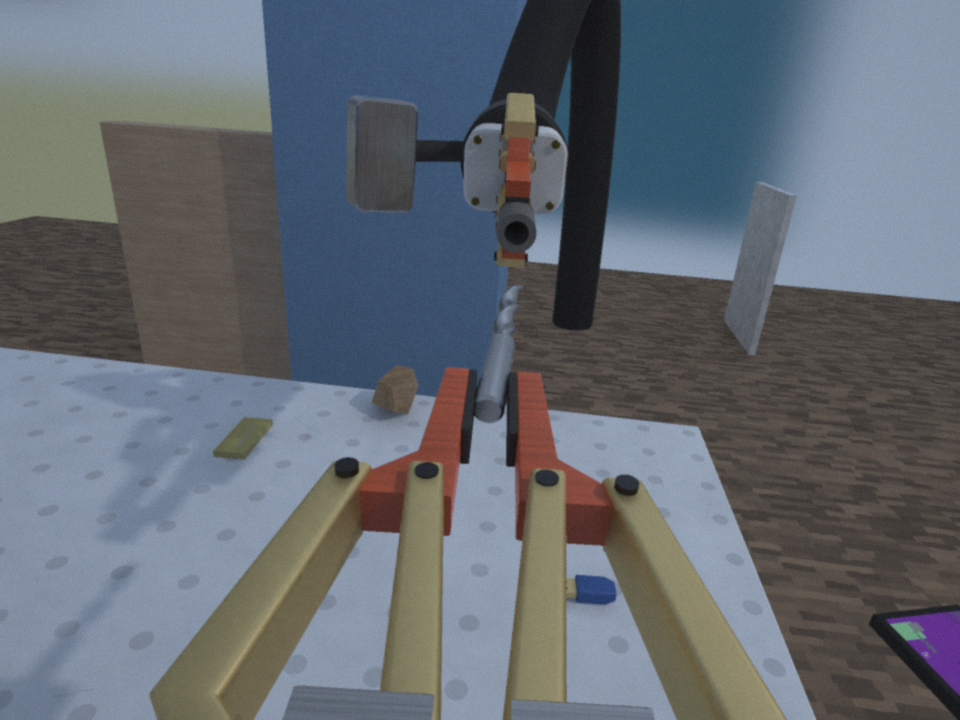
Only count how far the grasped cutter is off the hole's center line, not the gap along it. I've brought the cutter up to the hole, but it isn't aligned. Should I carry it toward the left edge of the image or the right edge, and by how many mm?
The right edge, 1.5 mm
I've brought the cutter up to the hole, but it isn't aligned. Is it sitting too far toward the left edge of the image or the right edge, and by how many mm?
The left edge, 1.5 mm
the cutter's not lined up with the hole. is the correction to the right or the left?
to the right
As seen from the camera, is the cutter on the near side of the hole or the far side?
far
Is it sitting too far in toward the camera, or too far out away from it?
Too far out away from it
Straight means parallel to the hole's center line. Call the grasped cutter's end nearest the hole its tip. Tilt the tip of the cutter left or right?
Left
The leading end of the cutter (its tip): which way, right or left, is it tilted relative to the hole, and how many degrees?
Right, 4.2°
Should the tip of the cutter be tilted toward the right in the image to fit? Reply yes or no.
no
